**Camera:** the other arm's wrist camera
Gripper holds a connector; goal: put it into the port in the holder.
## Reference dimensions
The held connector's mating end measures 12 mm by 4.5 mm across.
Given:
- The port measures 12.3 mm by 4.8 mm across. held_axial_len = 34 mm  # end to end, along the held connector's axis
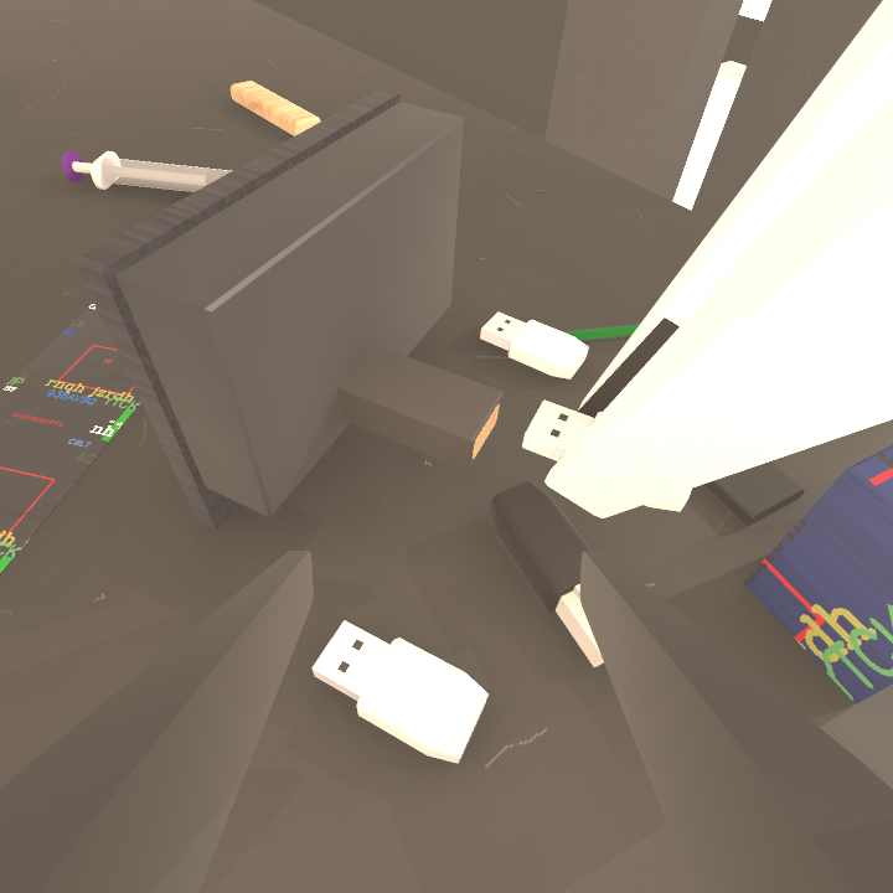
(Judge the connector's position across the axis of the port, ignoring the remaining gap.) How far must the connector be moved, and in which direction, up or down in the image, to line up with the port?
5 mm down

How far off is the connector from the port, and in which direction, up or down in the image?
5 mm up

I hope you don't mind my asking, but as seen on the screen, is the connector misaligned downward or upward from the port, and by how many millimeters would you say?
Upward, 5 mm

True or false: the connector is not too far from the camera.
True
